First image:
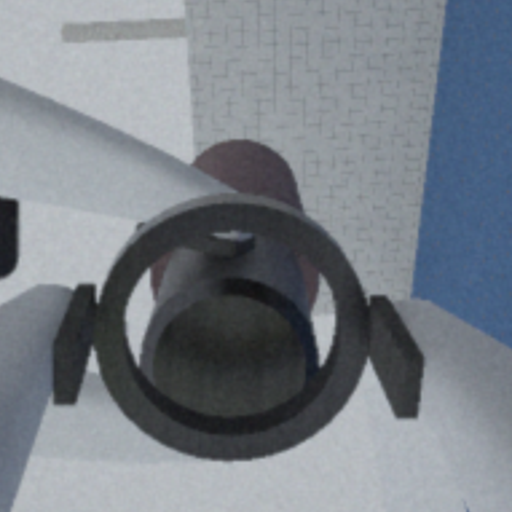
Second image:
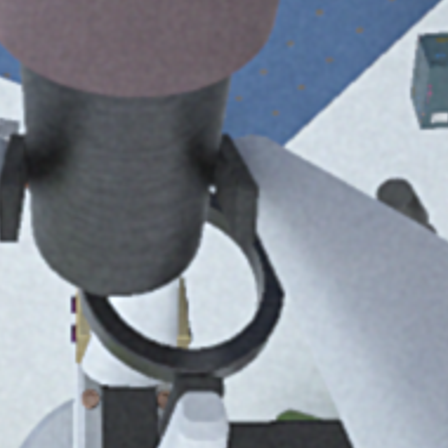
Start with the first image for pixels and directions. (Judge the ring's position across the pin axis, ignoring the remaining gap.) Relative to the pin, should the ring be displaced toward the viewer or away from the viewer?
Away from the viewer
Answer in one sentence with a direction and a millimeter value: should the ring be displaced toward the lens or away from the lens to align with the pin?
It should be displaced 10 mm away from the lens.
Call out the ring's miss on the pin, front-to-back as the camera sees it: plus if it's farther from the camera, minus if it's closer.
-10 mm
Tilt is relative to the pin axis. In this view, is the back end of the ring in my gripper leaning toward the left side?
No
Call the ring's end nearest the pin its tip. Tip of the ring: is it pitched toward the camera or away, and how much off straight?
Toward, 2°
